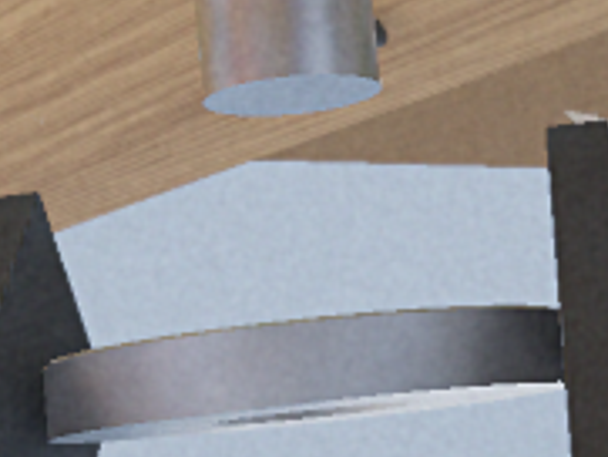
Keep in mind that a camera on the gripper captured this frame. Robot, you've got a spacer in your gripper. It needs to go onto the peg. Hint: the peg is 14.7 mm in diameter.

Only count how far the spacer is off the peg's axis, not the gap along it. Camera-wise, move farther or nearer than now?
Farther

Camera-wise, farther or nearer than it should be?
Nearer

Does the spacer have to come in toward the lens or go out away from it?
out

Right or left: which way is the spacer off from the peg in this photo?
It's off to the left.

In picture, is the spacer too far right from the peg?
No

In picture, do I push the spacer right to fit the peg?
Yes
